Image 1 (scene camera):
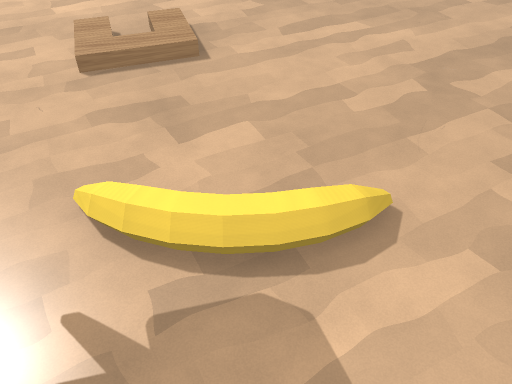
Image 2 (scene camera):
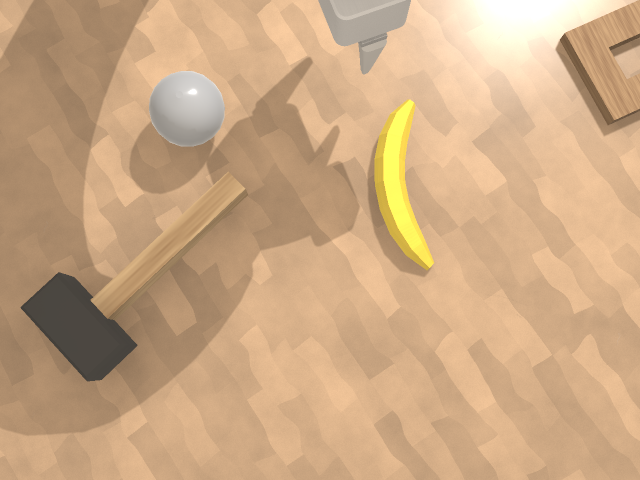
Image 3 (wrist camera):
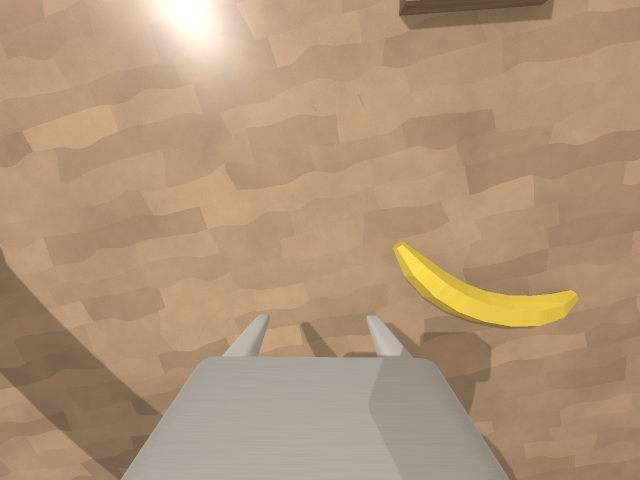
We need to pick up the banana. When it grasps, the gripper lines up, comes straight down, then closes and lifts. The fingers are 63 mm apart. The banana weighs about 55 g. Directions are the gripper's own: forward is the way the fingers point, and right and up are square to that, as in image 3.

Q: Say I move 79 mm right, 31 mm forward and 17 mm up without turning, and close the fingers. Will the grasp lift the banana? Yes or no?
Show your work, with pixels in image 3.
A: Open fingertips: (380, 276) and (463, 277)
Their height above the table: 15 mm
Way in: clear.
The fingers overlap it by 7 mm from their tips.
They meet a corner or a slope.
That's too steep for friction to hold.
Answer: No
